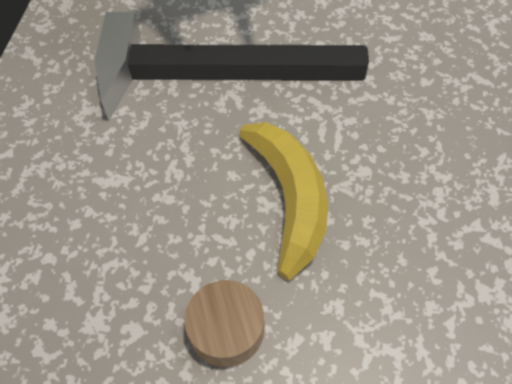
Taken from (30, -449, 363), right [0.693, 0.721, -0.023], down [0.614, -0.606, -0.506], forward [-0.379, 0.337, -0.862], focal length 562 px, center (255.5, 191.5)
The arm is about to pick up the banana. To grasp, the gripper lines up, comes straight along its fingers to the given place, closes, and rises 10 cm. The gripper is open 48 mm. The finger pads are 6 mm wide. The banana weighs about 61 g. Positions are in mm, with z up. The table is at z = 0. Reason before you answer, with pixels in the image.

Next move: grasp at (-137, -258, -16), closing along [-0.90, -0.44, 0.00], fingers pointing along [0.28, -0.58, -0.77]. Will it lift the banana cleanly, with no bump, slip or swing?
Open fingertips: (265, 150) and (321, 167)
Their height above the table: -16 mm
Way in: a finger hits the table at (270, 123).
Answer: No.
